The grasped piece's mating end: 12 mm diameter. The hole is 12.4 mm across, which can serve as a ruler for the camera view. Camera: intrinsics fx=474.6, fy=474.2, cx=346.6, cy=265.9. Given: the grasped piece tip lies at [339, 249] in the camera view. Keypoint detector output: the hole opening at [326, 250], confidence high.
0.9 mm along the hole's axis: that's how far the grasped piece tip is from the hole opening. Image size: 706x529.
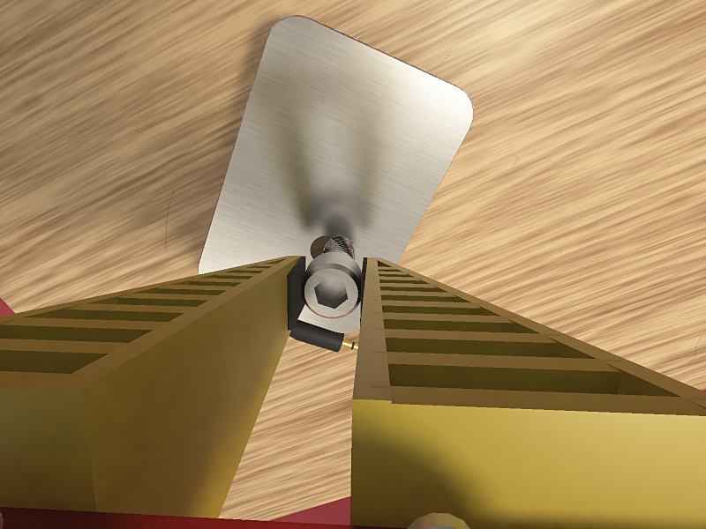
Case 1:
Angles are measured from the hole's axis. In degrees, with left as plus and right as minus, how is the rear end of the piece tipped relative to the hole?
+3.9°

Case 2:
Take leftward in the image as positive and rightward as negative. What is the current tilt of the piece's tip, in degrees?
-3.9°

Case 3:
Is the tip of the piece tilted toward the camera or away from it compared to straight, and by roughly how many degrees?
Away from the camera, 6.3°

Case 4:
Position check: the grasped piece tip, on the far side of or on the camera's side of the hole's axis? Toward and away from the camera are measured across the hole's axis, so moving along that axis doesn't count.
Camera's side

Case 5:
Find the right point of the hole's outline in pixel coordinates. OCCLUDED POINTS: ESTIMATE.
[342, 251]

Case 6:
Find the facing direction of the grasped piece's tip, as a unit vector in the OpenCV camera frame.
[0.06, -0.38, 0.92]

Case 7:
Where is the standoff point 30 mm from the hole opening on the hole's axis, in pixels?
[323, 293]

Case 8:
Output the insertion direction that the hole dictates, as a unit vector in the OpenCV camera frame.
[-0.01, -0.48, 0.88]

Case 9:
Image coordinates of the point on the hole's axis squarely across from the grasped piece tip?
[326, 251]

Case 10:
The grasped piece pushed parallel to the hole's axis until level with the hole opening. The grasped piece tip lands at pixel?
[339, 248]
